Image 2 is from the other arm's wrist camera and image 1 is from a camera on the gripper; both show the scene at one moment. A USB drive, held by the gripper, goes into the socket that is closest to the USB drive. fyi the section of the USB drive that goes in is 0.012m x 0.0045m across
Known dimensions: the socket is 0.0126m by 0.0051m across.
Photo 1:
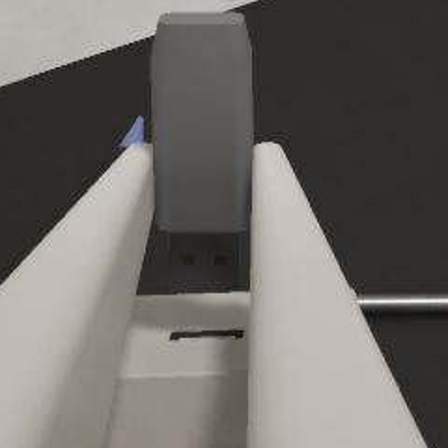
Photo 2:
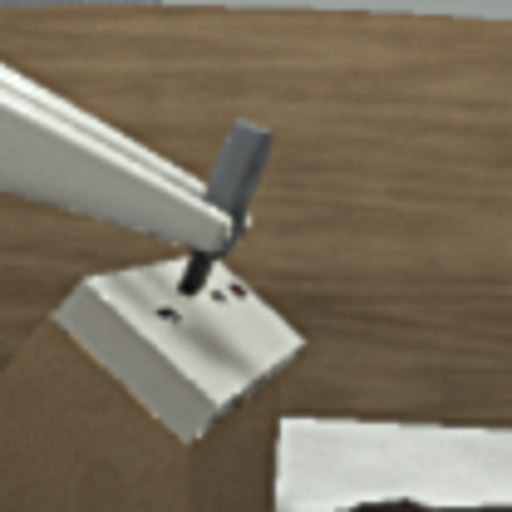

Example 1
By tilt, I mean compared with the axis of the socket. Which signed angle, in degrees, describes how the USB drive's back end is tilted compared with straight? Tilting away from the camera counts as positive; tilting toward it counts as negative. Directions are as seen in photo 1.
-18°
